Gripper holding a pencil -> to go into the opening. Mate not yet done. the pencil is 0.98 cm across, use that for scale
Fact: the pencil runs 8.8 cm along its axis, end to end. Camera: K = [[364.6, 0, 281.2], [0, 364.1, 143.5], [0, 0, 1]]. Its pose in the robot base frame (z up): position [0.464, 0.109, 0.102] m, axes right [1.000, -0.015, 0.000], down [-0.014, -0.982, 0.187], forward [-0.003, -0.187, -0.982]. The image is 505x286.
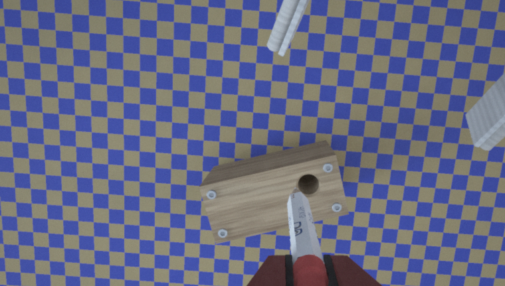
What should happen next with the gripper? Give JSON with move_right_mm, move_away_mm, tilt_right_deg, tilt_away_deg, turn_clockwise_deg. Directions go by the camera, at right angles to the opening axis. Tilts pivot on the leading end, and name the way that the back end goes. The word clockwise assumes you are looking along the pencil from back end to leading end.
{"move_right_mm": 7.1, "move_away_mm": 0.3, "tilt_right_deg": -1, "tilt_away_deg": 0, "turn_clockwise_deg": 0}
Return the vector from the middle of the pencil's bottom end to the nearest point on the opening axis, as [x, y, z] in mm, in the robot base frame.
[7.0, 0.9, 0.0]
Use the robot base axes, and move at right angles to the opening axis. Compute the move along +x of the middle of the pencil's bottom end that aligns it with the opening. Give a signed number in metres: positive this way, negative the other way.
0.0070
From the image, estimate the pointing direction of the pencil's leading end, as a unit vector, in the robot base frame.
[-0.01, -0.01, -1.00]
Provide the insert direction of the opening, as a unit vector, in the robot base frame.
[0.00, 0.00, -1.00]
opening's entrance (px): (308, 185)
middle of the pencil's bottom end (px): (295, 188)
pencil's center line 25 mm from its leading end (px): (298, 205)
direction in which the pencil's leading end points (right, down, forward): [-0.01, -0.18, 0.98]
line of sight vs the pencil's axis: 17.6°
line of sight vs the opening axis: 17.7°
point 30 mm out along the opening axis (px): (313, 205)
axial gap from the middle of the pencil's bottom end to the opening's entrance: 0.0022 m
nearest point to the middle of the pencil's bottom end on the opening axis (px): (308, 186)
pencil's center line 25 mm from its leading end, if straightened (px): (297, 205)
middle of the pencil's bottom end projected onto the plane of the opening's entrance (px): (295, 186)
